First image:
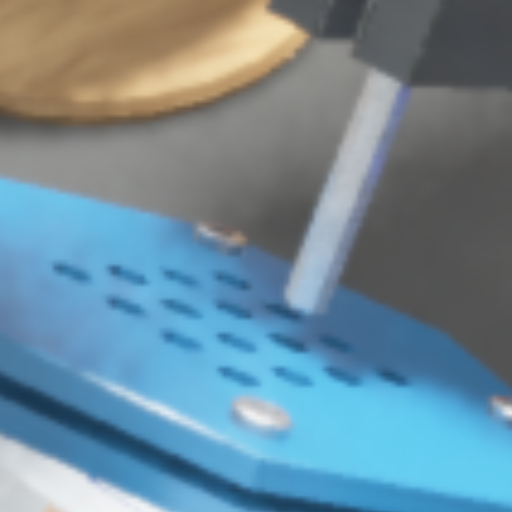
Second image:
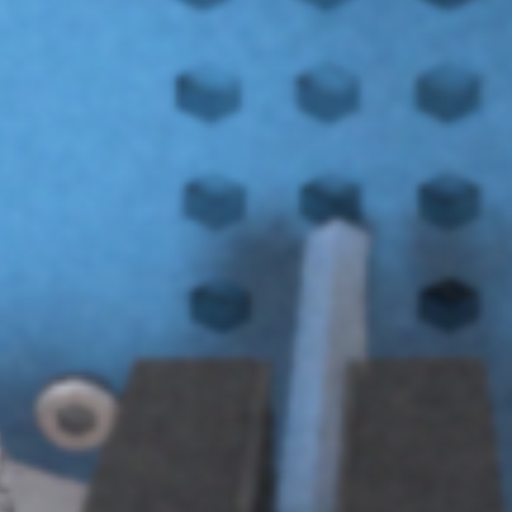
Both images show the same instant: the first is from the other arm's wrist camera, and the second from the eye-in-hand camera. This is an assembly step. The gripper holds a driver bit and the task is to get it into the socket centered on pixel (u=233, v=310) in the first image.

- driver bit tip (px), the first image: [303, 307]
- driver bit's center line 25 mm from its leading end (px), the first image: [390, 82]
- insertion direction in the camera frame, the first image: [-0.37, 0.89, 0.26]
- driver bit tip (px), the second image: [338, 246]
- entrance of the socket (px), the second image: [448, 201]
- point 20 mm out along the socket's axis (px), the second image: [446, 383]
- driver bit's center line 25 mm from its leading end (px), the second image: [317, 490]
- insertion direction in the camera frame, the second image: [0.00, -0.44, 0.90]
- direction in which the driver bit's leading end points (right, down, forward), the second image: [0.00, -0.43, 0.90]
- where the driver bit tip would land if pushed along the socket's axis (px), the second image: [341, 214]
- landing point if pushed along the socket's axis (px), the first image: [290, 341]

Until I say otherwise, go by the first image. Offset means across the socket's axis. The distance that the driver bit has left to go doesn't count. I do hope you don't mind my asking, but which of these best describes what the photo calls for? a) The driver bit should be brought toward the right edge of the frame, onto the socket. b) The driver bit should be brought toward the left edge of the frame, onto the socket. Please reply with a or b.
b

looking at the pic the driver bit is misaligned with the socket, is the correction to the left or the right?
to the left

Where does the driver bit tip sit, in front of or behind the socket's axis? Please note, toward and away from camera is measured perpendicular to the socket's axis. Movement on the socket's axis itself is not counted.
in front

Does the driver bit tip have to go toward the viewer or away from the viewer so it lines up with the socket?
away

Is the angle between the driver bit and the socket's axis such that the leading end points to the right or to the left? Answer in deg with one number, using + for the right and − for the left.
0

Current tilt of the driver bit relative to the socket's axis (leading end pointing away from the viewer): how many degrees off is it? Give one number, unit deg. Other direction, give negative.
0

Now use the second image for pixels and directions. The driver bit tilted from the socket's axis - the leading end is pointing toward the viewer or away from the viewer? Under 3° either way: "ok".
ok
